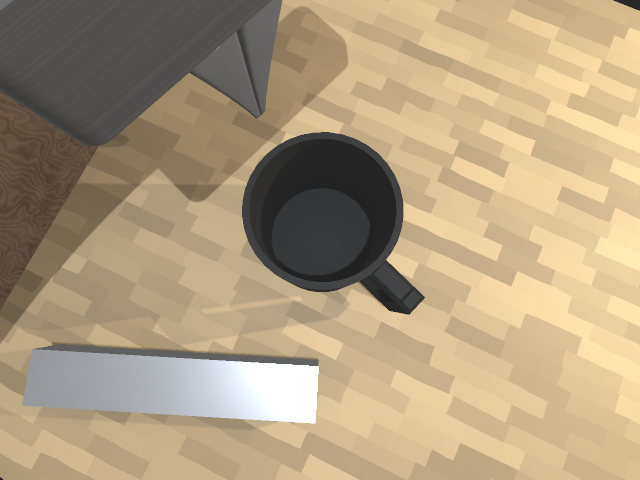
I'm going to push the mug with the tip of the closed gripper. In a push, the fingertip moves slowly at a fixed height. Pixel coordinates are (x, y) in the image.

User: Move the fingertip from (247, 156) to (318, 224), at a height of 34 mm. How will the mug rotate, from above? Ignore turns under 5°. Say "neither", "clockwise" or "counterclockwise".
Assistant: neither
